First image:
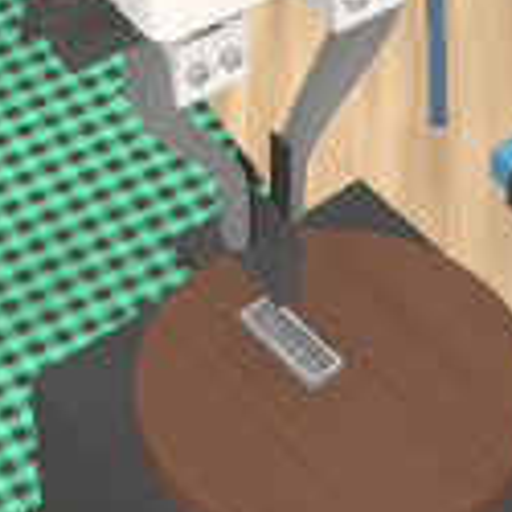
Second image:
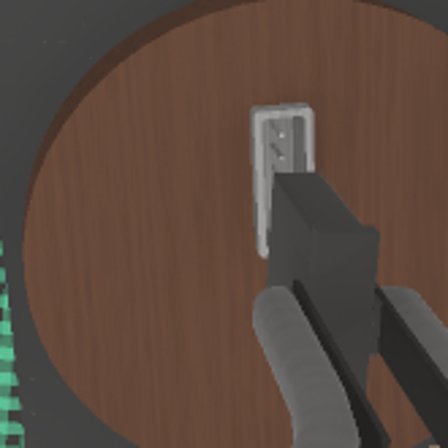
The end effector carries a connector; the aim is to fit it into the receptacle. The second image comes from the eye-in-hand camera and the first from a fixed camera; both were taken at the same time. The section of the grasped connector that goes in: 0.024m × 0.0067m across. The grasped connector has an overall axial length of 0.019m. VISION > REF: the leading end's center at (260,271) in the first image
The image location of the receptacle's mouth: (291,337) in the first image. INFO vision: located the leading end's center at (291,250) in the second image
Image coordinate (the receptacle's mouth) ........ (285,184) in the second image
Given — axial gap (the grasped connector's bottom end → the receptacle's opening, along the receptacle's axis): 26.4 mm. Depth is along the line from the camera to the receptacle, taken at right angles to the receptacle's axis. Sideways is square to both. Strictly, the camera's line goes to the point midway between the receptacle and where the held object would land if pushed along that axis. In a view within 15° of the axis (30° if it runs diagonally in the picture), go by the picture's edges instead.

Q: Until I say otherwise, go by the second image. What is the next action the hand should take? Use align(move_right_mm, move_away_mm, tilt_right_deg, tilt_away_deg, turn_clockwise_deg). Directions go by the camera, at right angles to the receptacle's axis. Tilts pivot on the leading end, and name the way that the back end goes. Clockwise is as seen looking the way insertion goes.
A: align(4.6, 6.2, -1, 0, -5)
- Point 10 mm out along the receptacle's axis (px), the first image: (292,310)
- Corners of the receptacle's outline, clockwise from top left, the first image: (246,313), (270,298), (336,361), (312,376)
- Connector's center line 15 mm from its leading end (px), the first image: (261,227)
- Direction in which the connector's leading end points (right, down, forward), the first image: [0.06, 0.63, 0.77]
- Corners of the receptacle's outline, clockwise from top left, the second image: (261,119), (305,115), (308,246), (266,250)
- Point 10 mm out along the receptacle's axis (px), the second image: (304,212)
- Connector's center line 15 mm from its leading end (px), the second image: (329,313)
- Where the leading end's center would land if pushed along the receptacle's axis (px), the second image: (244,169)
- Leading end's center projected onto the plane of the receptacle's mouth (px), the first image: (259,342)

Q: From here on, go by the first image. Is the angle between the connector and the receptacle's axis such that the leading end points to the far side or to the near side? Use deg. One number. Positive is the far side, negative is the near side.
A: -1.0
